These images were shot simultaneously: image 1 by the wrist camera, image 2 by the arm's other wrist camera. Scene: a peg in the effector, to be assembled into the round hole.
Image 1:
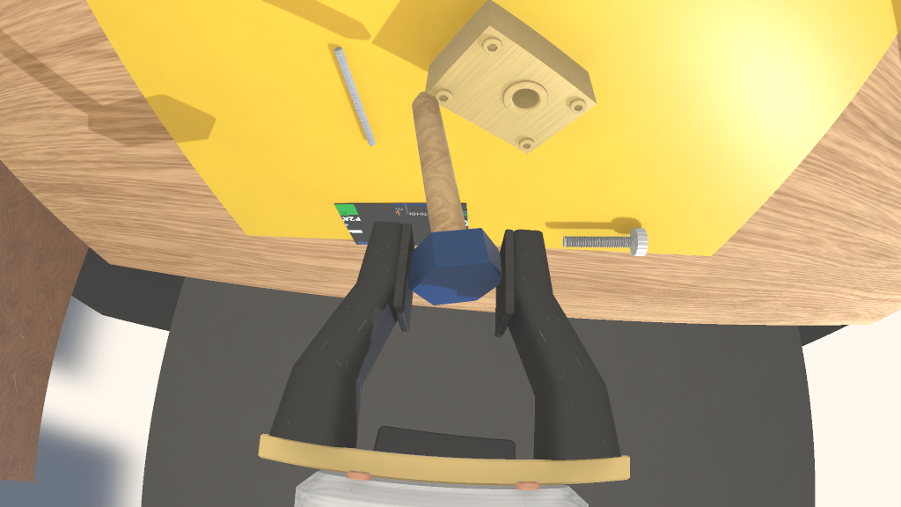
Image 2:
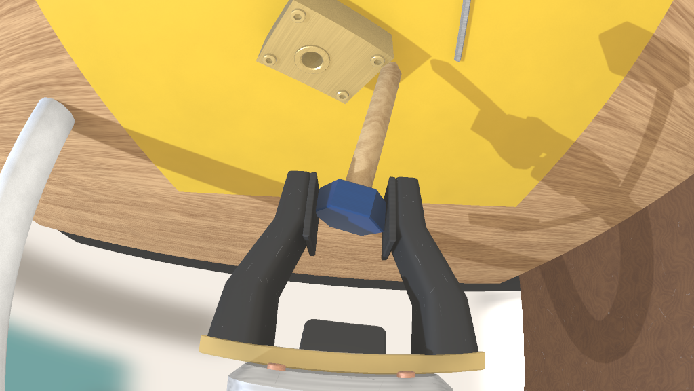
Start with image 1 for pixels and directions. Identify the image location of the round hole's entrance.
[525, 100]
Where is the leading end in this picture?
[423, 95]
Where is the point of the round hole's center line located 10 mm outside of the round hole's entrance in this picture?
[527, 117]
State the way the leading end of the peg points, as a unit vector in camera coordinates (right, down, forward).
[-0.16, -0.84, 0.51]
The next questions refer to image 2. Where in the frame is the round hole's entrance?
[311, 61]
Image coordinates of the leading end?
[393, 64]
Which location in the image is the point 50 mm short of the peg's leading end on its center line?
[368, 149]
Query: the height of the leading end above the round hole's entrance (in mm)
0.6 mm
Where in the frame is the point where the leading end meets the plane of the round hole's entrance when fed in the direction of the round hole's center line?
[393, 64]
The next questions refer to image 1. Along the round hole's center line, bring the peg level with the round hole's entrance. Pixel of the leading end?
[423, 94]
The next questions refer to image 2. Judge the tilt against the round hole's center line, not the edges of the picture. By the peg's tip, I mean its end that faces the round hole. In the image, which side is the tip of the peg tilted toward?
Right
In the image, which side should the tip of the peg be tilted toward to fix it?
Left
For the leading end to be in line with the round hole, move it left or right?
left
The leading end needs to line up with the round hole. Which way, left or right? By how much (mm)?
left, 38.8 mm
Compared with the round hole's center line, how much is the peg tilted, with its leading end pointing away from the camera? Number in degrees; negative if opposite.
-4
